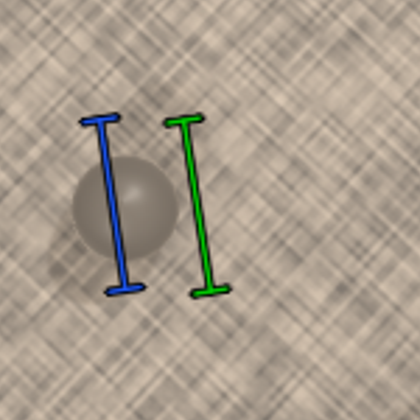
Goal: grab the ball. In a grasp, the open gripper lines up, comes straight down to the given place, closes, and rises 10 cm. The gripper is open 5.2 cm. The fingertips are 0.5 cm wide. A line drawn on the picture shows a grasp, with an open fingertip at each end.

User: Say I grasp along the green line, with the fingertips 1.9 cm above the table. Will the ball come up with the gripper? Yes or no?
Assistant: No
